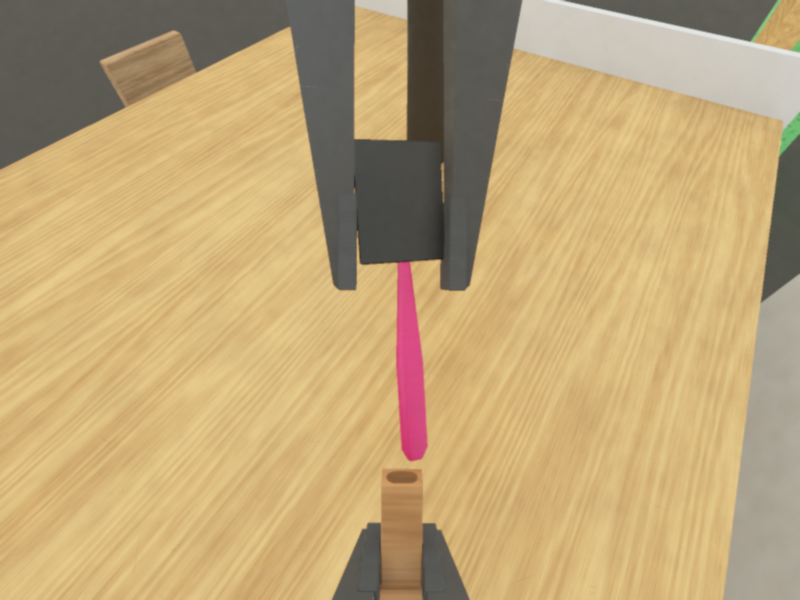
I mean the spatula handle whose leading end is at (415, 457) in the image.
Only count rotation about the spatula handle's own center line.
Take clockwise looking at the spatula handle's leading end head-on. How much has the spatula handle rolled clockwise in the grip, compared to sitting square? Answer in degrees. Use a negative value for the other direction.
10
